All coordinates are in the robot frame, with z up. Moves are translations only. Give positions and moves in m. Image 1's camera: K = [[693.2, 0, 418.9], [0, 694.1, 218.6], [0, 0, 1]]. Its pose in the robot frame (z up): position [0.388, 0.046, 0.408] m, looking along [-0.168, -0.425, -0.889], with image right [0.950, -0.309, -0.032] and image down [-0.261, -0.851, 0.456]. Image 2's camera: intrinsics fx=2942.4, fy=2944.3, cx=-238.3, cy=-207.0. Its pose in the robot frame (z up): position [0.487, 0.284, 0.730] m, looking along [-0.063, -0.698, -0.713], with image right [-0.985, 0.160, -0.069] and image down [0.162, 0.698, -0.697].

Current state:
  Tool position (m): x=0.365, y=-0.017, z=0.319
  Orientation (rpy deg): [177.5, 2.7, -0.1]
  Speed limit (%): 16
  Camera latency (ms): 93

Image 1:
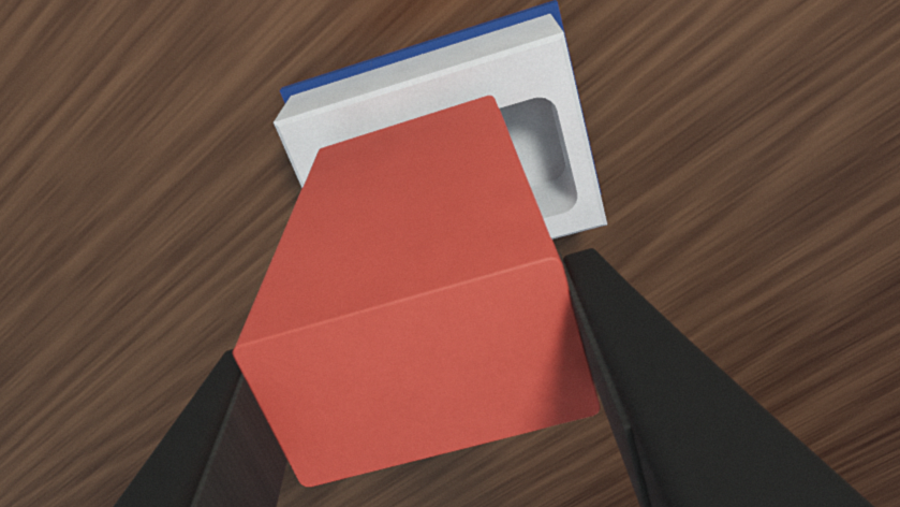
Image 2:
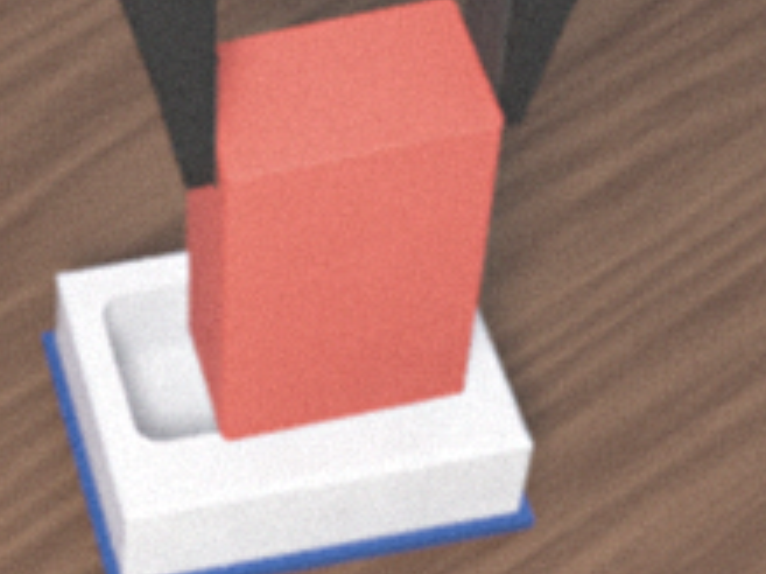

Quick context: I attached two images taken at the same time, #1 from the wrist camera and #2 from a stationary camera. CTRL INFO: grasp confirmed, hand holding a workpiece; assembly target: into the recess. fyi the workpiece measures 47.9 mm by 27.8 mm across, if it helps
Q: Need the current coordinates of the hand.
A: x=0.365, y=-0.017, z=0.319

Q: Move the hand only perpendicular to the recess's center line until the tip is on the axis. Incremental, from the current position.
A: x=0.011, y=-0.010, z=0.000

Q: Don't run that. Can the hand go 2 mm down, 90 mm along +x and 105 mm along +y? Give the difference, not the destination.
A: x=0.090, y=0.105, z=-0.002
